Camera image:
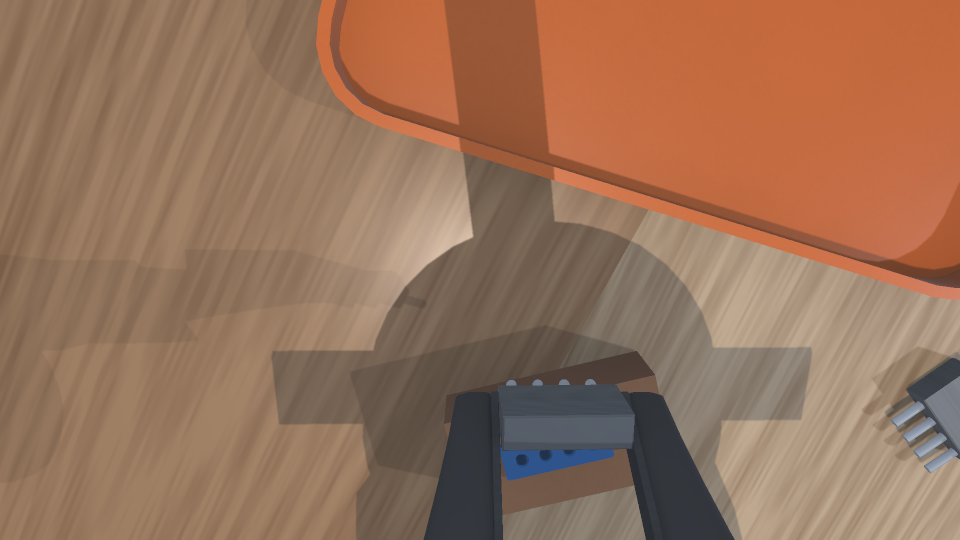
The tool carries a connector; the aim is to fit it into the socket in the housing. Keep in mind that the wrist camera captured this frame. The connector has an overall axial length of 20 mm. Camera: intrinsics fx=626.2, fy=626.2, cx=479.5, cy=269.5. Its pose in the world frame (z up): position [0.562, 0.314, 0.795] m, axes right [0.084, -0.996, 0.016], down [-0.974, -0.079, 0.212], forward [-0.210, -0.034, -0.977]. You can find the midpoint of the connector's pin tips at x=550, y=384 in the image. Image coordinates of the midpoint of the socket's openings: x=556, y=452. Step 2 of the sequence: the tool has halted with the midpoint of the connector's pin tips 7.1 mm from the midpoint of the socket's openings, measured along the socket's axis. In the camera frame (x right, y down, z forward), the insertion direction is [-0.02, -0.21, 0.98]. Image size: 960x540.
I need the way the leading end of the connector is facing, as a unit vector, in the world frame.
[0.00, 0.02, -1.00]

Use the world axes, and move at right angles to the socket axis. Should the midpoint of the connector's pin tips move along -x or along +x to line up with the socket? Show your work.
Move right ≈ -2.7 mm, along [0.37, -0.93, 0.00]
Move to the far side ≈ 18.1 mm, along [-0.93, -0.37, 0.00]
x: -2.7 × 0.37 + 18.1 × -0.93 = -17.8 mm
=> -x

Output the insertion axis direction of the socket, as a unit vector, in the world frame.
[0.00, 0.00, -1.00]

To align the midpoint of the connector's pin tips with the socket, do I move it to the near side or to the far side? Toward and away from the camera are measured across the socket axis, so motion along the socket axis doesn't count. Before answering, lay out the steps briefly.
Leading end at x=550, y=384, socket at x=556, y=452
Gap along the axis ≈ 7.1 mm
Pushed straight in, it lands at x=546, y=370
Its miss has a component of 81.4 px to the near side
Scale that way ≈ 4.49 px/mm
Offset = 81.4 / 4.49 = 18.1 mm
=> far side

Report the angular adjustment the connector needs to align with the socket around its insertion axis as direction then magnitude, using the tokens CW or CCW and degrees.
CCW 14

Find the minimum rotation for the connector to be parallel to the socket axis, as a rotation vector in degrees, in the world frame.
[-1, 0, 0]
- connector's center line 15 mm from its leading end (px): x=563, y=419
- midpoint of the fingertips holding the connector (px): x=558, y=399
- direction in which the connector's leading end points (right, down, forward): [-0.03, -0.22, 0.98]
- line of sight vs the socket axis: 29 degrees
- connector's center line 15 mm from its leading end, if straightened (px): x=562, y=419
